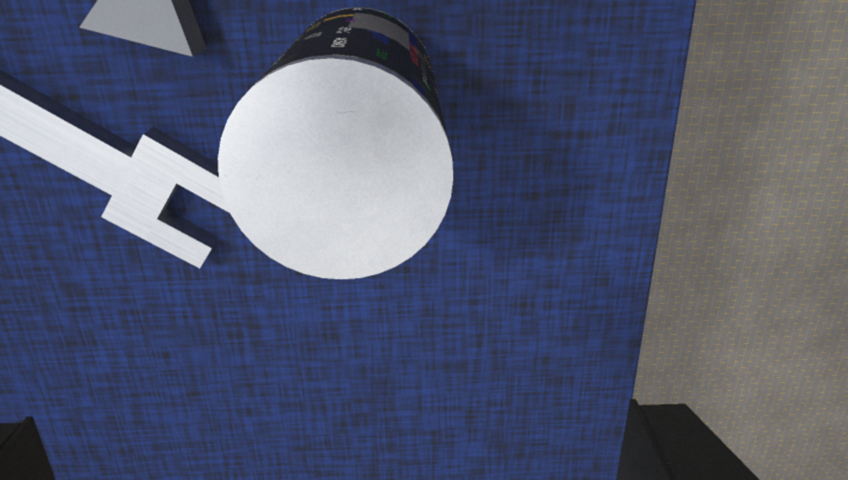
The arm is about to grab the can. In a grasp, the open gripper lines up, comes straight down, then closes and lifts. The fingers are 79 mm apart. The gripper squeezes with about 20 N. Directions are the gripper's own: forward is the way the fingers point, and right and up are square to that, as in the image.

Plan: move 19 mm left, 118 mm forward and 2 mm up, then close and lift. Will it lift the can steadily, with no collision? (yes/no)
no
